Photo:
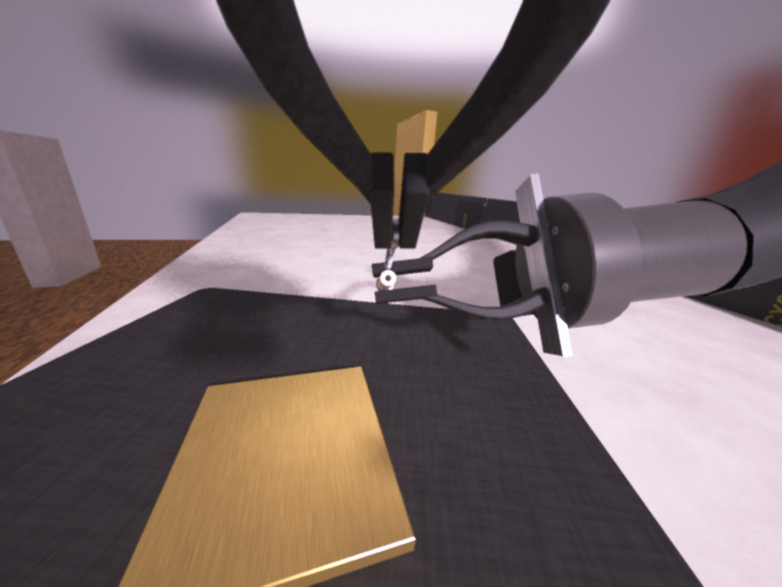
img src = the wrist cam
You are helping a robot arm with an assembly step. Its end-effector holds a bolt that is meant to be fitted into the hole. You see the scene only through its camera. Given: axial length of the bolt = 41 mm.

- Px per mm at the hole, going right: 1.7
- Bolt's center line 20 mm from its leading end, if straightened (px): x=391, y=256
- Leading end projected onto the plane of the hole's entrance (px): x=385, y=270
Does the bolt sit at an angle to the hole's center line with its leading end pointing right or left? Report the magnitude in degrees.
Right, 1°
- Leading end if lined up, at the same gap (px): x=390, y=274
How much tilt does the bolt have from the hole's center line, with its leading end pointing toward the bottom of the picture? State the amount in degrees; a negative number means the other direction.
11
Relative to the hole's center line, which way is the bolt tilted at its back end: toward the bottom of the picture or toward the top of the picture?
Up
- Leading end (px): x=387, y=265
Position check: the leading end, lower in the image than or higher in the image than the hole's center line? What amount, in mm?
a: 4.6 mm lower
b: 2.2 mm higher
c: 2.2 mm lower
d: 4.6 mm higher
d
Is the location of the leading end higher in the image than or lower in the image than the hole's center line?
Higher
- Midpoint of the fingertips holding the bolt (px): x=395, y=234
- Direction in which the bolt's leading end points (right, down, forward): [-0.10, 0.31, 0.95]
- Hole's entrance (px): x=388, y=277
